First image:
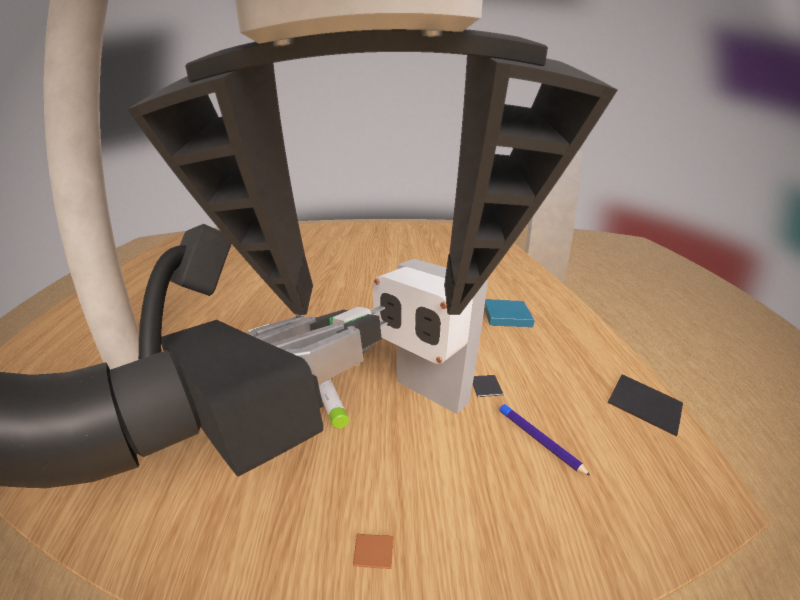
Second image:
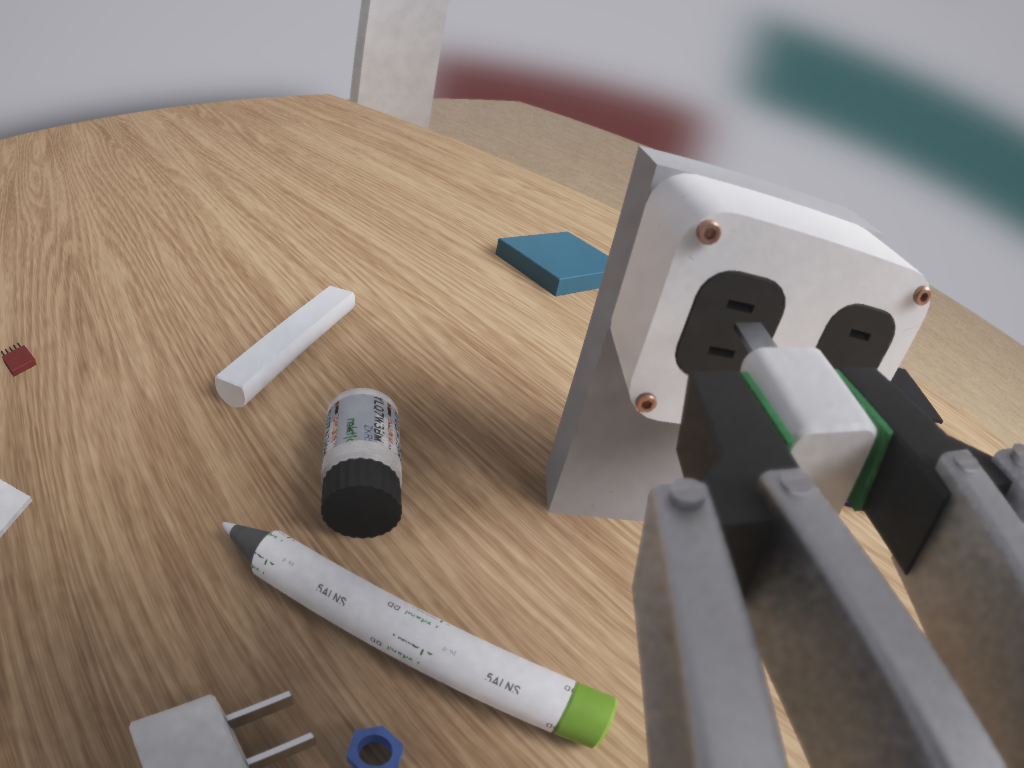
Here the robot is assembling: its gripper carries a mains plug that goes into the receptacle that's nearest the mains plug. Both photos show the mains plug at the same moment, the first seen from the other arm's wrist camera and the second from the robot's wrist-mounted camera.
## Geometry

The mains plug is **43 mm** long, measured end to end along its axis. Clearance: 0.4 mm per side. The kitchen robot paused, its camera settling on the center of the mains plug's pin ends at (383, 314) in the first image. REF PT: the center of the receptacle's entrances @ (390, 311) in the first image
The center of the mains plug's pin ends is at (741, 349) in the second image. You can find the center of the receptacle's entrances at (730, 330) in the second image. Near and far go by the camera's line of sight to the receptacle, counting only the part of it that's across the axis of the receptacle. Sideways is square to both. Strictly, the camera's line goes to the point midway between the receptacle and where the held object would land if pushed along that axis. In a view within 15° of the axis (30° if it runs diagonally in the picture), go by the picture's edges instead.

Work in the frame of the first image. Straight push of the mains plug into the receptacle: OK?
No. Turn the mains plug 11.6° clockwise, as seen from its tail end. Then guide it straight in.

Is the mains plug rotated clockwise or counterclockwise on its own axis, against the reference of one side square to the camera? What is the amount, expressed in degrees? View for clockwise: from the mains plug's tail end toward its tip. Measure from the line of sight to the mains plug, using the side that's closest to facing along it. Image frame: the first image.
Clockwise, 24.8°
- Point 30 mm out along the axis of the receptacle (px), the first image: (363, 324)
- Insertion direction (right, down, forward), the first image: [0.66, -0.33, 0.67]
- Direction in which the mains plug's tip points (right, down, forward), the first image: [0.66, -0.33, 0.67]
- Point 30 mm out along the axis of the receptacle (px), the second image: (777, 409)
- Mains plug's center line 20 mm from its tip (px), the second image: (773, 403)
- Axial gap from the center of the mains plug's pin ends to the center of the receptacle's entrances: 8.0 mm
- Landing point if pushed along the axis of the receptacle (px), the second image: (730, 331)
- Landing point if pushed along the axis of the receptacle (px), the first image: (390, 311)

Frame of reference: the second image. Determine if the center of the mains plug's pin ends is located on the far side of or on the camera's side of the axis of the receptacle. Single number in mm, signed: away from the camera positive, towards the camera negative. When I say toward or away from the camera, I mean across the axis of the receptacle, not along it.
+0.2
